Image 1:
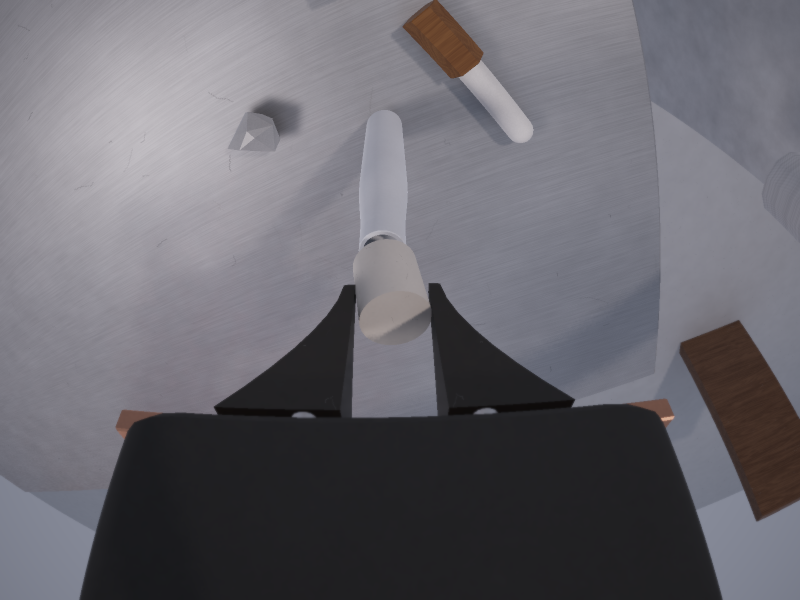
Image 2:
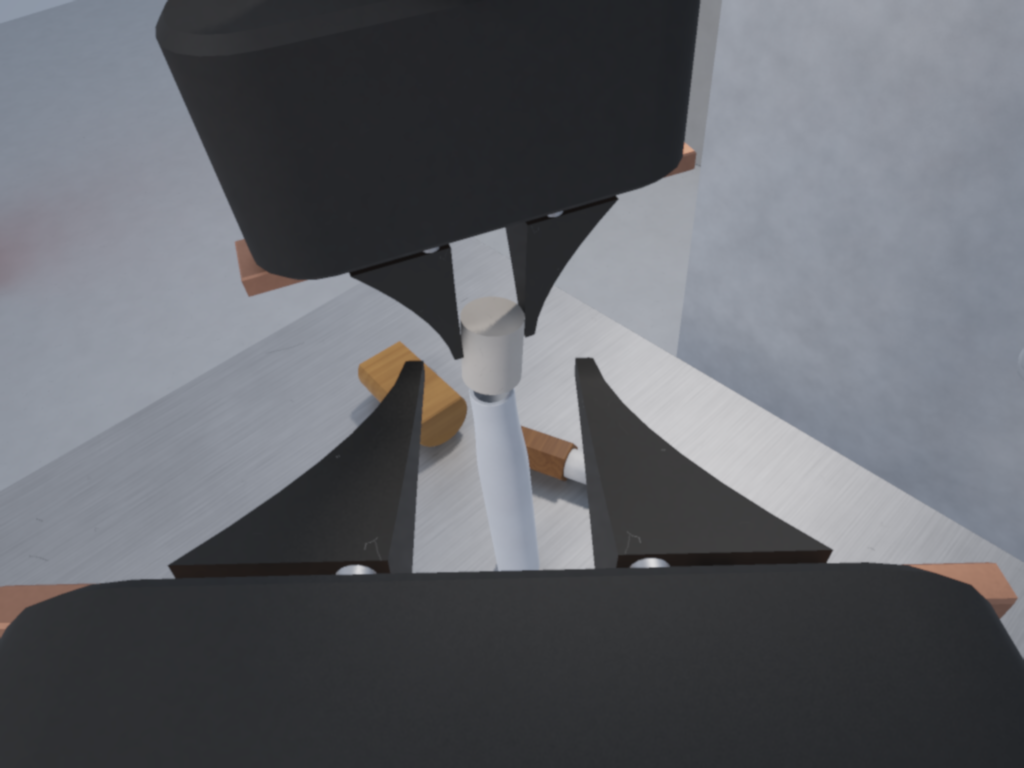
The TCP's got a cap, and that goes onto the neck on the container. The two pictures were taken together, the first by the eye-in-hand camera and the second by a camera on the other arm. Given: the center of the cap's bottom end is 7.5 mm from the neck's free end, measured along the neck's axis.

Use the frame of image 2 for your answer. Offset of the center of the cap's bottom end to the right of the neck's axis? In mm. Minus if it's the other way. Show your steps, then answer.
Leading end at [491, 374], neck at [491, 388]
Gap along the axis ≈ 7.5 mm
Pushed straight on, it lands at [493, 389]
Its miss has a component of 2.1 px to the right
Scale that way ≈ 2.83 px/mm
Offset = 2.1 / 2.83 = 0.7 mm
Answer: 0.7
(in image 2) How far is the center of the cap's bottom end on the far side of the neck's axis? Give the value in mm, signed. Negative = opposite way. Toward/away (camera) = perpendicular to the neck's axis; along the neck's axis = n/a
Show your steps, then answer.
Image 2: leading end at [491, 374], neck at [491, 388]
Image 1: leading end at [384, 265], neck at [382, 251]
Let g be the gap along the axis, d the offset away from image 2's camera, and s the offset to the right in image 2
s ≈ 0.7 mm
In image 2 it looks 4.9 mm out along the axis: 0.68 g + 0.73 d = 4.9
In image 1 it looks 4.7 mm out along the axis: 0.58 g - 0.8 d + 0.16 s = 4.7
Solving: g = 7.5 mm, d = -0.3 mm
Answer: -0.3
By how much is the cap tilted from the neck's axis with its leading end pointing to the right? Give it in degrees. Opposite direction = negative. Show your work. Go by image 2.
Leading end at [491, 374]
20 mm back along its center line: [492, 329]
If it were straight, that would be at [485, 331]
The difference has a component of 7.3 px to the right
At about 3.08 px/mm, that's 7.3 / 3.08 = 2.4 mm
Its tail end leans asin(2.4 / 20) = 7° that way, so its leading end points to the left
Answer: -7
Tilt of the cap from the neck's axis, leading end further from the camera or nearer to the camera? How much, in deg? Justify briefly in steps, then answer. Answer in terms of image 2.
If it were straight, the cap would be seen about 44° from end-on
It's seen about 47° from end-on
Its tail end leans 47 - 44 = 3° further from the camera, so its leading end points nearer to the camera
Answer: 3° nearer
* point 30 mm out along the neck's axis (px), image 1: [382, 312]
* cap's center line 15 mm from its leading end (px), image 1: [390, 295]
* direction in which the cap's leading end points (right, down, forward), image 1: [-0.15, -0.65, 0.75]
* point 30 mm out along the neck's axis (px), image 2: [482, 325]
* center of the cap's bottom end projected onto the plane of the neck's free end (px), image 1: [384, 252]
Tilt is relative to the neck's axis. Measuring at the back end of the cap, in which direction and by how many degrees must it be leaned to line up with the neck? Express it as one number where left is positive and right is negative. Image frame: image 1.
+7°
